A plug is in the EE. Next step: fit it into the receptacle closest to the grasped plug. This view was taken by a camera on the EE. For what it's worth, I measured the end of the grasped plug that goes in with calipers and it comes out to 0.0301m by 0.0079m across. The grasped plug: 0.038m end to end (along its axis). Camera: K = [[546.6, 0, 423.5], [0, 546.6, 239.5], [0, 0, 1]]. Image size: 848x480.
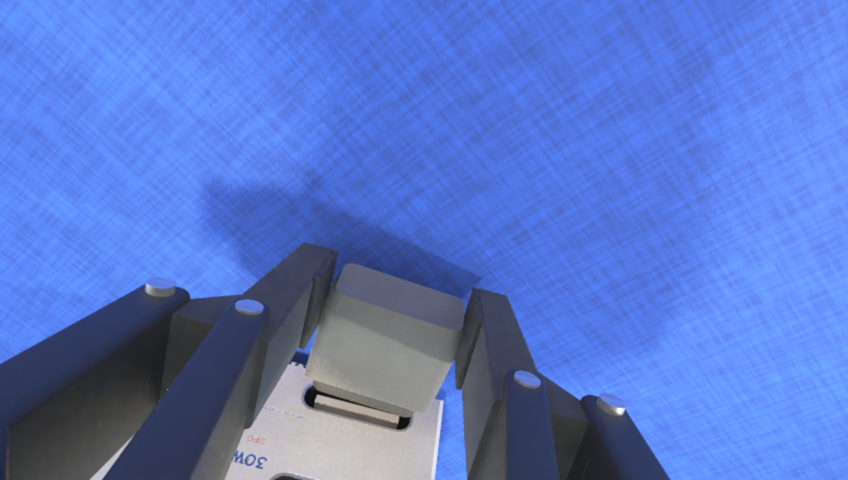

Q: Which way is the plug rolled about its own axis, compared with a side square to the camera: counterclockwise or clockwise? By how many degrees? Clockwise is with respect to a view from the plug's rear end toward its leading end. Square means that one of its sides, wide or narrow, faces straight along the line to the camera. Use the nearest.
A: Counterclockwise, 5 degrees

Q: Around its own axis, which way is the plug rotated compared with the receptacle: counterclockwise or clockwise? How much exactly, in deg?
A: 0 degrees

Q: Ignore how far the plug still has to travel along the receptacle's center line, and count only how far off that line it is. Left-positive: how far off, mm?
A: -1.0 mm

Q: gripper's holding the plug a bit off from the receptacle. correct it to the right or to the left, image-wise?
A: to the left

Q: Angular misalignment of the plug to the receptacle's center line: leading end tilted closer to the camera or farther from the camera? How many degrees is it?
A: 0 degrees

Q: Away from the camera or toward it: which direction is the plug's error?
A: Away from the camera.

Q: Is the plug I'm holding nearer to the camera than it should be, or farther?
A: It's farther than it should be.

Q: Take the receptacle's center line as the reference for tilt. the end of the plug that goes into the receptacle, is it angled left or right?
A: left

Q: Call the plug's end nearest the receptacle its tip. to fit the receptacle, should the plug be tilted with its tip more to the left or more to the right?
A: right
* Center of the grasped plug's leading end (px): (364, 393)
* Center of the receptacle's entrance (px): (357, 406)
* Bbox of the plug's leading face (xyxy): [312, 370, 415, 417]
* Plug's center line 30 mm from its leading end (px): (393, 319)
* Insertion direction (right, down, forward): [-0.23, 0.80, 0.55]
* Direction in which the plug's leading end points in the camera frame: [-0.30, 0.78, 0.55]
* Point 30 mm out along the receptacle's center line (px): (377, 331)
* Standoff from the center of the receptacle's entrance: 3.4 mm
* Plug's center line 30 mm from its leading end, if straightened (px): (385, 316)
